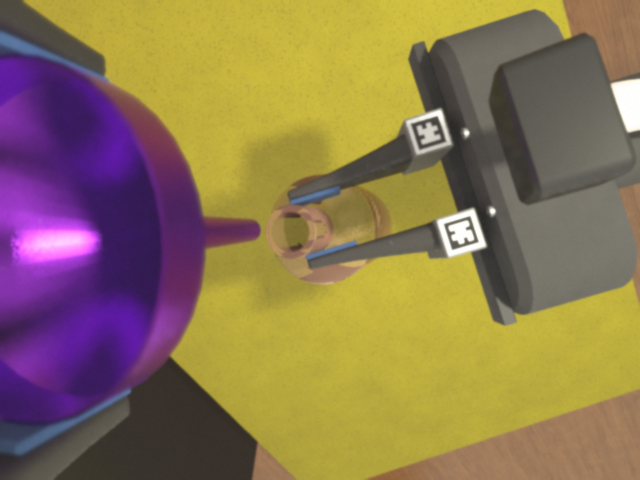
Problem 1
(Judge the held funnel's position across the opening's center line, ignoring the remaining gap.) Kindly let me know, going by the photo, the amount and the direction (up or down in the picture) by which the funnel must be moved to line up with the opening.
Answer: Down, 2 mm
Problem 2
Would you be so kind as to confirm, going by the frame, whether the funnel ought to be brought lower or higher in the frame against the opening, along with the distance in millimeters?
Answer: Lower, 2 mm
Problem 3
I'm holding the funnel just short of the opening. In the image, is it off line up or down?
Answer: up
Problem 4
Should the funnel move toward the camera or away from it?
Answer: toward
